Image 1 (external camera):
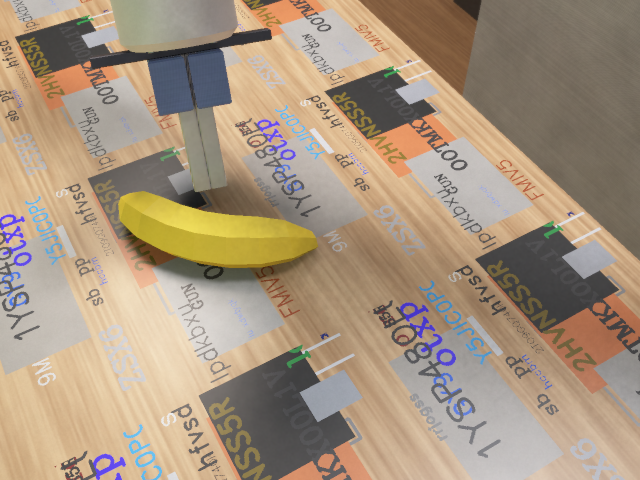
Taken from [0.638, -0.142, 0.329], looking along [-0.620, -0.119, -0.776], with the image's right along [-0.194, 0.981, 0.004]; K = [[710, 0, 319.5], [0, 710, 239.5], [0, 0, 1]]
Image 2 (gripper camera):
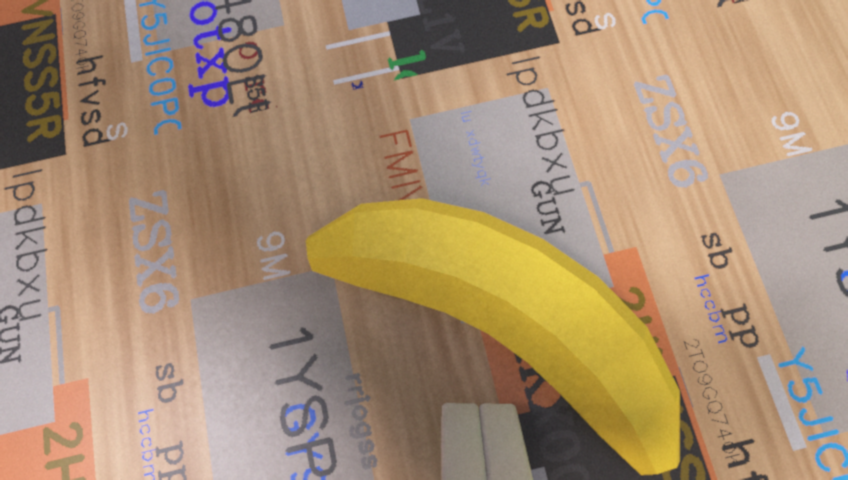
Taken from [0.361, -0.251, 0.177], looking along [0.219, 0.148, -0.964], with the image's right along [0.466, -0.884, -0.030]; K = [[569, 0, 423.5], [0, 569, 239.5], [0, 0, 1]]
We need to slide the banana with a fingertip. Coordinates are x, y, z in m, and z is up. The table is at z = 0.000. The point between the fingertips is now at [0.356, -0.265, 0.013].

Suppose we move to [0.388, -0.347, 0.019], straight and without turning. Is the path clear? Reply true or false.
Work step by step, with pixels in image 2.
Path of the gripper's tip: [478, 436] to [825, 479]
Height above the table: 0.013 m to 0.019 m
After 0.025 m, a finger hits the banana at [611, 418].
Answer: false
